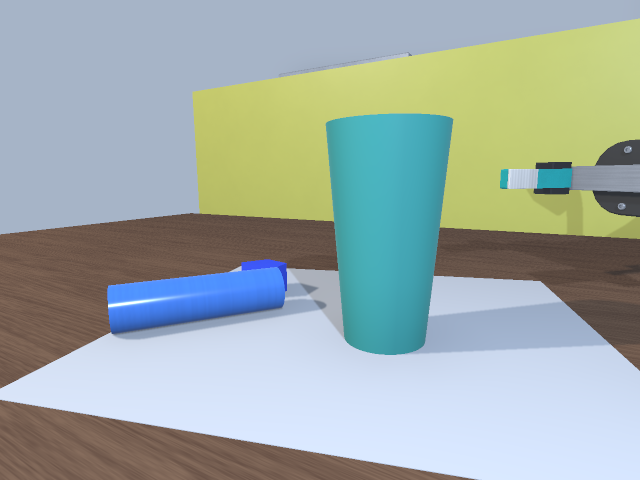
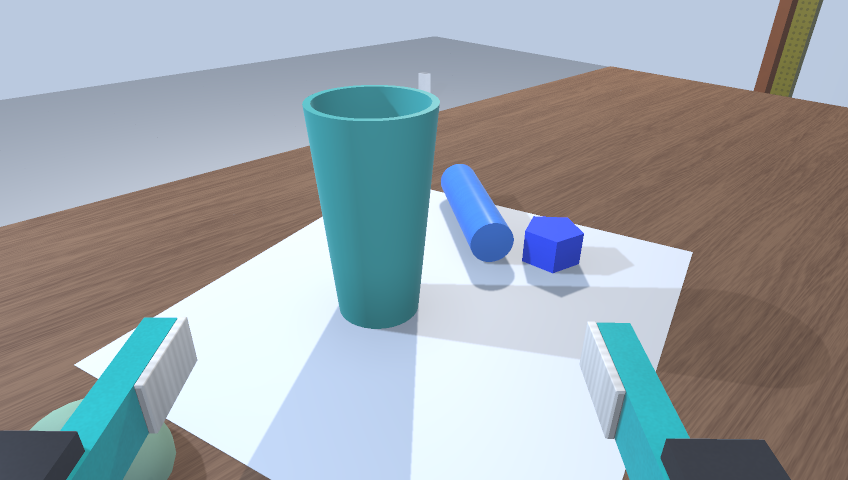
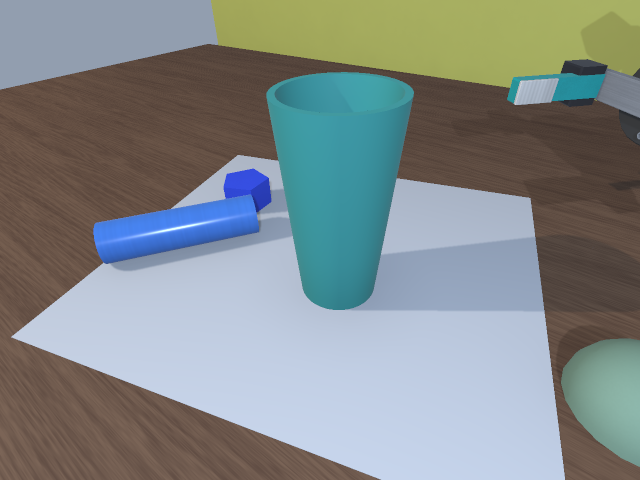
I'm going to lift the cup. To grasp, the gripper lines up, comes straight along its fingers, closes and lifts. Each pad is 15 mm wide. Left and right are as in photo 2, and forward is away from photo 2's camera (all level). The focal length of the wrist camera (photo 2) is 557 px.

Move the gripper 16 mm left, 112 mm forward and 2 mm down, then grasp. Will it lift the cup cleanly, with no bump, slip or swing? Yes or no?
No

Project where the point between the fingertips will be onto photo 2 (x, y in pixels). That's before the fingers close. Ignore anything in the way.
(366, 184)

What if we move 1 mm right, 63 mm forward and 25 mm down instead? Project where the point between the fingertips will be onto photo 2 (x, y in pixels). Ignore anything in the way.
(401, 287)
